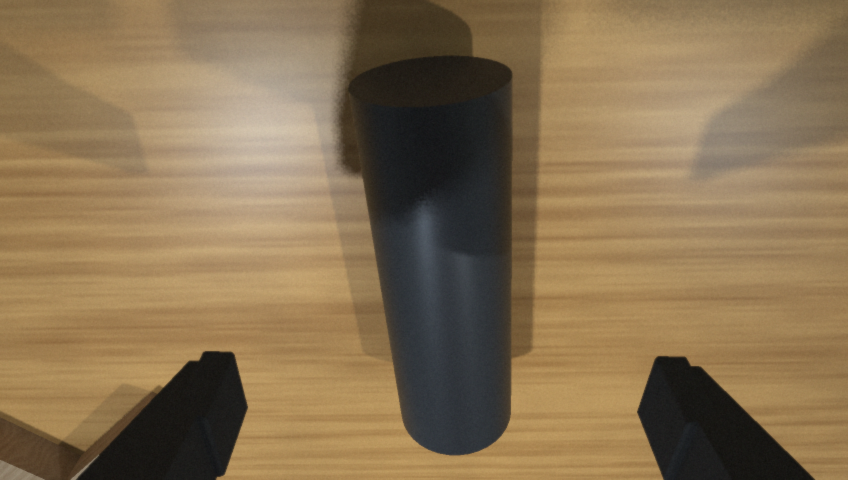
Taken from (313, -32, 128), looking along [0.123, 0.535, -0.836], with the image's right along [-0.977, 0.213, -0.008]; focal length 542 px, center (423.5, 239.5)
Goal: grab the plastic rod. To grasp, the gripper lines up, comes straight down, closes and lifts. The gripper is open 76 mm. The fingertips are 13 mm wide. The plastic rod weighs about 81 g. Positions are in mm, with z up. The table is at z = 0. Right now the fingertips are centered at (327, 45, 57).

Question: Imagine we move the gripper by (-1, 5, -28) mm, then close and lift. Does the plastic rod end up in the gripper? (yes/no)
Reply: no

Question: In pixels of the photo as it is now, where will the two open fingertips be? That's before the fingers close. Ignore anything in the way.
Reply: (289, 303) and (609, 307)

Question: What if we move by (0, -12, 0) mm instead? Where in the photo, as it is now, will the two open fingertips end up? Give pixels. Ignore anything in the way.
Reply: (214, 332) and (645, 337)
